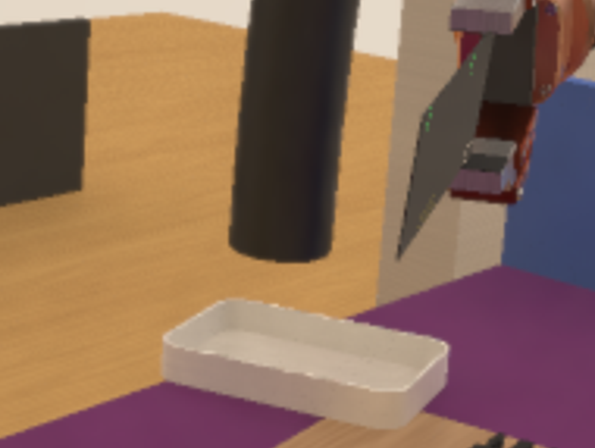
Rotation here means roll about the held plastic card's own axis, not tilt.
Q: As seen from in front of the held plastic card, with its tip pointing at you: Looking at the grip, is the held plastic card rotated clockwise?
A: yes

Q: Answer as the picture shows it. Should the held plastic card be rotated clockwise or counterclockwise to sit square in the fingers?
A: counterclockwise

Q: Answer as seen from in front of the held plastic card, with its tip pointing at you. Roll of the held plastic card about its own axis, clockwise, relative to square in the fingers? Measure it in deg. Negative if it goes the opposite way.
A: 9

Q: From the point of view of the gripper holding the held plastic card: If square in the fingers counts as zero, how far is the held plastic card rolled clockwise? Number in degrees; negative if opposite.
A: -9
